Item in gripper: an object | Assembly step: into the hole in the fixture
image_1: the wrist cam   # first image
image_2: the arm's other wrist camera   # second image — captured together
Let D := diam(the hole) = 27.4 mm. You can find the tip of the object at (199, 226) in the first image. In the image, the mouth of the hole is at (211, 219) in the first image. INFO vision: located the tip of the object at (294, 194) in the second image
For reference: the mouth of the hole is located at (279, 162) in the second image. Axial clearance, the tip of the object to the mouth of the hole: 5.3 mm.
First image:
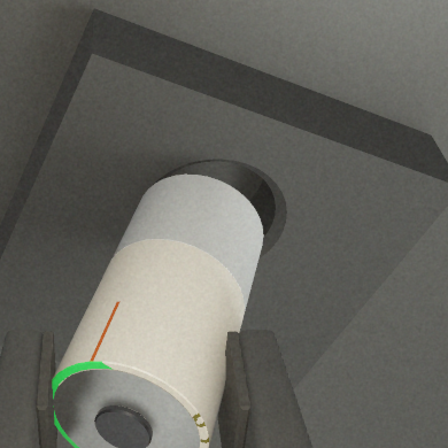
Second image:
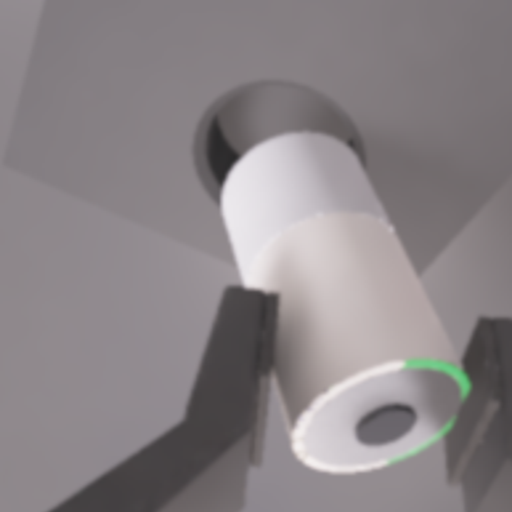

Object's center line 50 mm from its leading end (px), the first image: (124, 424)
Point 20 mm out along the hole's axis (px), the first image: (222, 288)
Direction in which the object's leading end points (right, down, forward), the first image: [0.32, -0.52, 0.79]
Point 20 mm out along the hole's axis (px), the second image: (269, 233)
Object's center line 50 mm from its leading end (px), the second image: (384, 421)
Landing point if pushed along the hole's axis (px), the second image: (296, 177)
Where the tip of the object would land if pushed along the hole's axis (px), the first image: (196, 210)
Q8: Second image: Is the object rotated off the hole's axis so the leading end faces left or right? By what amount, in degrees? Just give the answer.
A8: Left, 18°
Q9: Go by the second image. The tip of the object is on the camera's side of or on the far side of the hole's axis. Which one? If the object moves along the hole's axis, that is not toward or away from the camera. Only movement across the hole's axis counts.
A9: Far side
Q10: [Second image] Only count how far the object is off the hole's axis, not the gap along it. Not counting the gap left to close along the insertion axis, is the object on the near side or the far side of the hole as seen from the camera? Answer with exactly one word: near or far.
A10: far
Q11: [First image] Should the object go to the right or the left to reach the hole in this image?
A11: The right
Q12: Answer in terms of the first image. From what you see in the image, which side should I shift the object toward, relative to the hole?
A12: The right
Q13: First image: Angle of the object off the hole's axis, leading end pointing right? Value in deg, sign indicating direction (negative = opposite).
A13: 18
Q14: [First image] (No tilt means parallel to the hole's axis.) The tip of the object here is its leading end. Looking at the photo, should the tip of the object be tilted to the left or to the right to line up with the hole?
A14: To the left.
